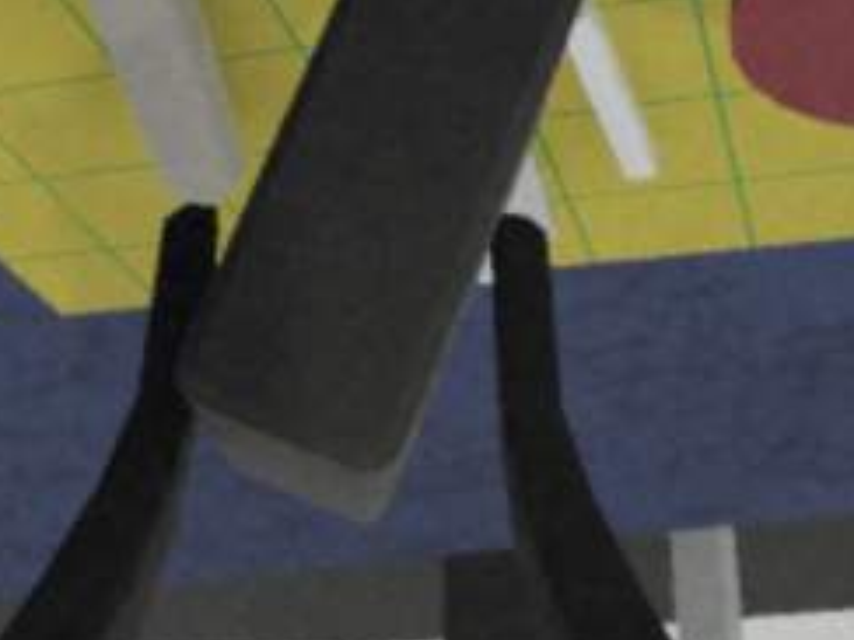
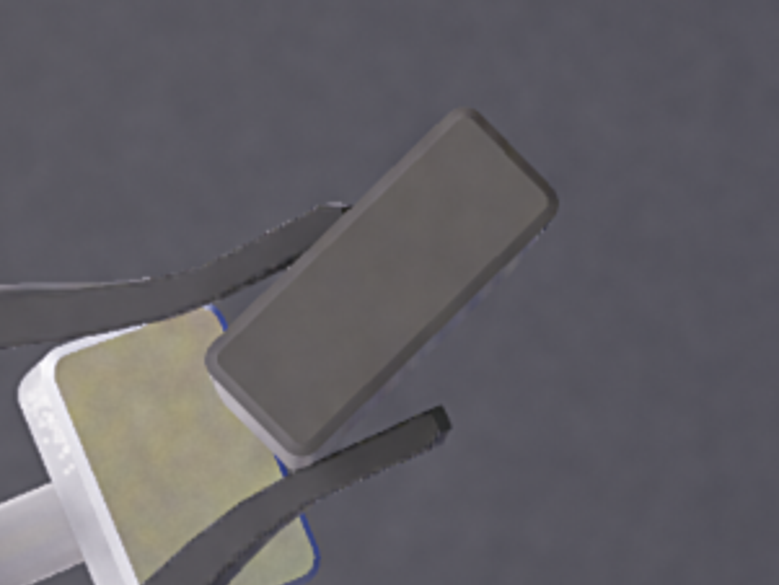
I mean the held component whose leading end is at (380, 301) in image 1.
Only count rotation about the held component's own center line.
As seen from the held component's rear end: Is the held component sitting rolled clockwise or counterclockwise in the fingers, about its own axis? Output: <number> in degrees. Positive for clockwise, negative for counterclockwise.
21

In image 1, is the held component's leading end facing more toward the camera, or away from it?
away
